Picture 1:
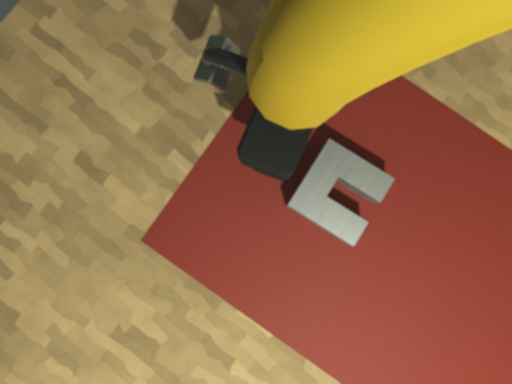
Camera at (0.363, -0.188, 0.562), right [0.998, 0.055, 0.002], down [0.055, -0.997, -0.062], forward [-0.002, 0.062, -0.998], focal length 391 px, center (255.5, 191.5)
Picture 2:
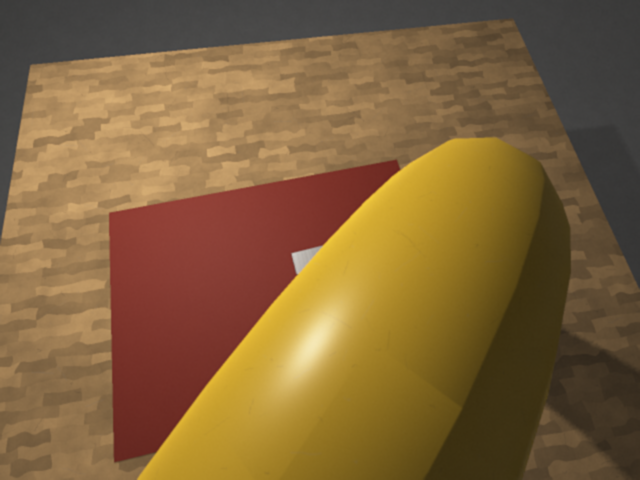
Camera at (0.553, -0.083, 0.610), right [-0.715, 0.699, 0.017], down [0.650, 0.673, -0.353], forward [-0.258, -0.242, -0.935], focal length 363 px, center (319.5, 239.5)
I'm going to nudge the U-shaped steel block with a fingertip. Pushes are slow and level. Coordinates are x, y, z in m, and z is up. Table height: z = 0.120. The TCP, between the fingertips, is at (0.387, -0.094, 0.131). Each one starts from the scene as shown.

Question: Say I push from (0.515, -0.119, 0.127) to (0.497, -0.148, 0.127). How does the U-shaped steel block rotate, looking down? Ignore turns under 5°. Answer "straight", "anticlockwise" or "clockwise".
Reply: clockwise

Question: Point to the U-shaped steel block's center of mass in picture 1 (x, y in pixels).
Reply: (335, 191)

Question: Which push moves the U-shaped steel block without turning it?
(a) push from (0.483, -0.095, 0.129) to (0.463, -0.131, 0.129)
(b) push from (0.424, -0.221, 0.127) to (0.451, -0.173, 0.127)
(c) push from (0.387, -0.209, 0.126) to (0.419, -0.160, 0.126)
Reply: (a)

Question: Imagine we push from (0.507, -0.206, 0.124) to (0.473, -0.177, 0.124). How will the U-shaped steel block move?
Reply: It slides along with almost no turn.

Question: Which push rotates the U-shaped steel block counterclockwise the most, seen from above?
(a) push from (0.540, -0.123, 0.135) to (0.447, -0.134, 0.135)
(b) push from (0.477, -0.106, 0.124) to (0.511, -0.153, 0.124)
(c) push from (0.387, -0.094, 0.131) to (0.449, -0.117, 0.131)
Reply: (a)
